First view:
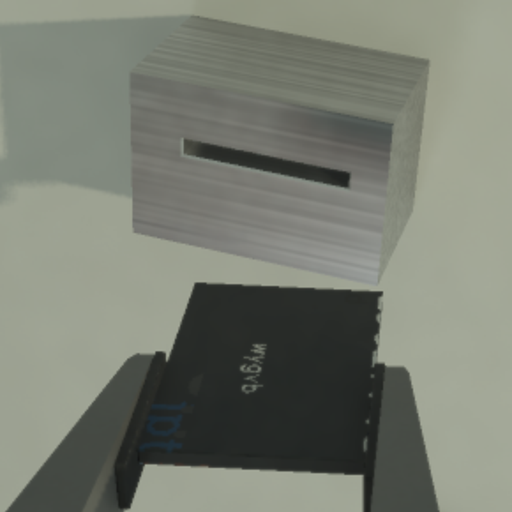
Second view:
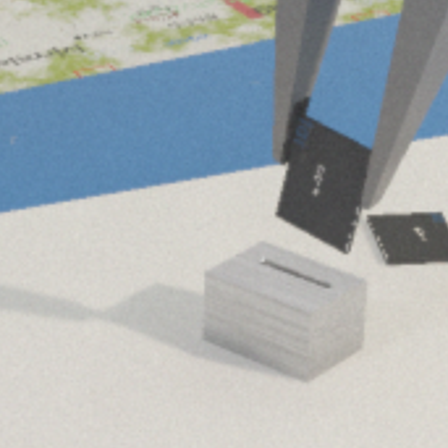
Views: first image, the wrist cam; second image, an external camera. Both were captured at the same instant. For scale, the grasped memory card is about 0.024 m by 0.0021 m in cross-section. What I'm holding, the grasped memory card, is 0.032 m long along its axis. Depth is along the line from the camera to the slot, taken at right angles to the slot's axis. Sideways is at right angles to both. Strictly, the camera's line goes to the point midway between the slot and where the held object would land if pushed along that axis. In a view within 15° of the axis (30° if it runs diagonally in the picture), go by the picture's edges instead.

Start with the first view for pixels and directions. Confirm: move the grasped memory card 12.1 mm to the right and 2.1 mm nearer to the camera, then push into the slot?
No. That move goes the wrong way. Swing the grasped memory card's back end 9.6° to the left and 6.3° further from the camera, pivoting on its leading end. Twist it 3.8° clockwise, as seen from its back end. Move the grasped memory card 12.1 mm to the left and 2.1 mm nearer to the camera. Then slide it straight in.
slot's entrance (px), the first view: (264, 164)
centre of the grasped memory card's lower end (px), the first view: (289, 292)
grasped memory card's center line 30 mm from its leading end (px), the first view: (254, 450)
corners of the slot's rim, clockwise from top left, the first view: (182, 139), (349, 174), (347, 189), (182, 155)
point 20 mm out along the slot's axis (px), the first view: (210, 237)
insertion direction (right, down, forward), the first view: [0.24, -0.47, 0.85]
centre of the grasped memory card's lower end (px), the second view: (312, 234)
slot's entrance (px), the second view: (295, 273)
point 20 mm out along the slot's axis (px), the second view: (298, 209)
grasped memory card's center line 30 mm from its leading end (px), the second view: (336, 140)
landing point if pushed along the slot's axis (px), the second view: (308, 293)
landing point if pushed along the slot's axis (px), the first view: (330, 222)
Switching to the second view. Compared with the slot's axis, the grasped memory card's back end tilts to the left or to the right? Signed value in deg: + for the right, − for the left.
+10.0
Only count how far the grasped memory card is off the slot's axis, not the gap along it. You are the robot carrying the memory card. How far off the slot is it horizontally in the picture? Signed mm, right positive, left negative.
+4.0 mm
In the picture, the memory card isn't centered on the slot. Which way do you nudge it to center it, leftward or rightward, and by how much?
Leftward, 4.0 mm
